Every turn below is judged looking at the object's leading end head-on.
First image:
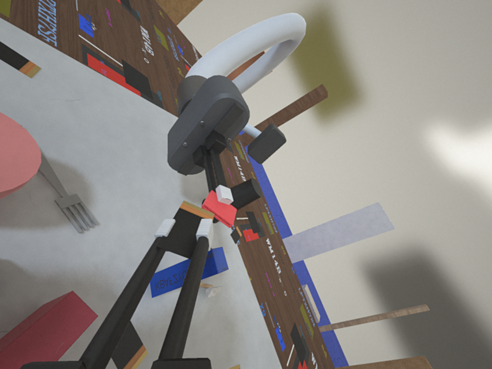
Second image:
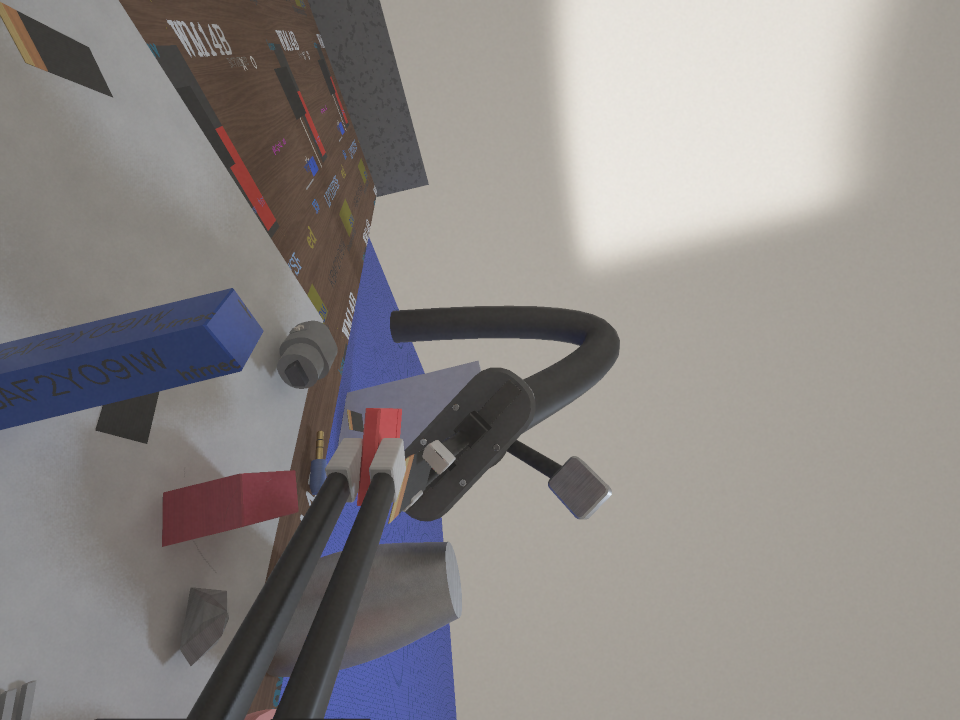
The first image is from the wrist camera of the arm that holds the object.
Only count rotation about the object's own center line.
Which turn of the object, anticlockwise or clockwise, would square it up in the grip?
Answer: clockwise
